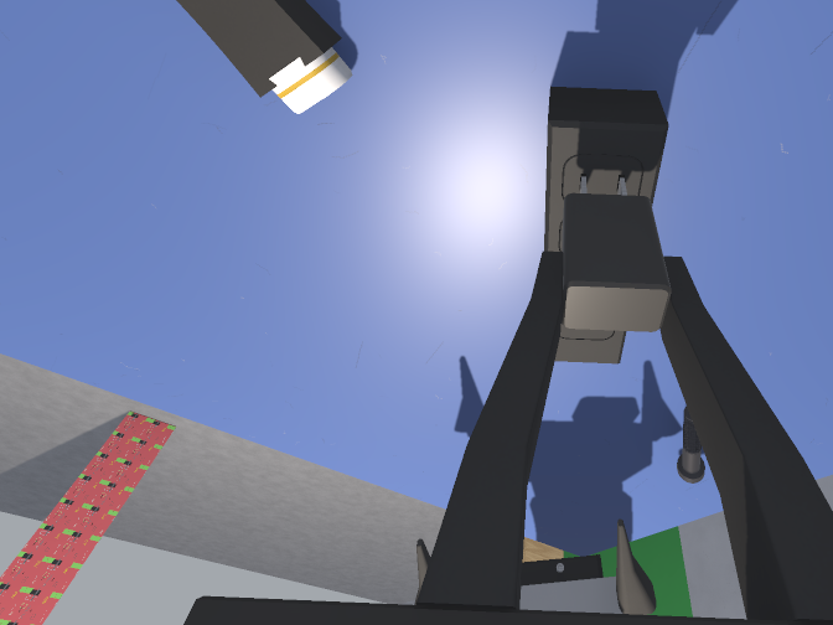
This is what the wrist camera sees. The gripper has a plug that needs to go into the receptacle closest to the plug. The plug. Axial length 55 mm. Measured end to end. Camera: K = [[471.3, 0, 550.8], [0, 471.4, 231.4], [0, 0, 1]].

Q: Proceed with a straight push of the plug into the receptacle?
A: Yes. It's lined up and straight, so guide it straight in.

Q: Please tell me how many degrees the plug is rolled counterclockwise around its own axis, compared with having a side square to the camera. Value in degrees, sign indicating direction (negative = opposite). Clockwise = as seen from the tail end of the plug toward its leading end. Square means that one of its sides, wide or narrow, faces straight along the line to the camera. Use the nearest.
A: -10

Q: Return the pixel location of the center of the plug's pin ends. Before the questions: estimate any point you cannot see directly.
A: (601, 184)

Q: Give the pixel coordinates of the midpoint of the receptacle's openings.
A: (601, 182)

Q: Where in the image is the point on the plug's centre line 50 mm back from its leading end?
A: (612, 293)

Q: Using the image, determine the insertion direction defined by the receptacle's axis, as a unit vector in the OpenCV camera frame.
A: [0.03, -0.63, 0.78]

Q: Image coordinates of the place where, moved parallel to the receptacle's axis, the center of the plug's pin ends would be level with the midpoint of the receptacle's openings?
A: (601, 182)

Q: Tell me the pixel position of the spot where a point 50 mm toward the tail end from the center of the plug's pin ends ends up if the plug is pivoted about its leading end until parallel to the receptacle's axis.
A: (612, 293)
